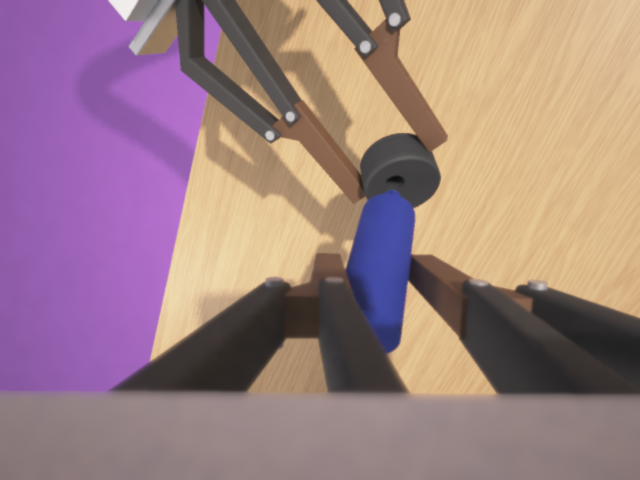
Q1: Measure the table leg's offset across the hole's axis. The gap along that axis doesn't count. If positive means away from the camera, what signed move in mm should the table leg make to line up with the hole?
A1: -2.7 mm
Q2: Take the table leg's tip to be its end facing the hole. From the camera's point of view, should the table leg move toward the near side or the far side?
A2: Toward the near side.
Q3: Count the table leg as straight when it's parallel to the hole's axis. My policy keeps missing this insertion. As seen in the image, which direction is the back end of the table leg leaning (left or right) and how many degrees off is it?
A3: Left, 13 degrees
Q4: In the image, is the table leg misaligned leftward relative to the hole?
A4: Yes
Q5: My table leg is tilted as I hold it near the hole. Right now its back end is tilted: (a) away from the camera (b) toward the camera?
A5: b
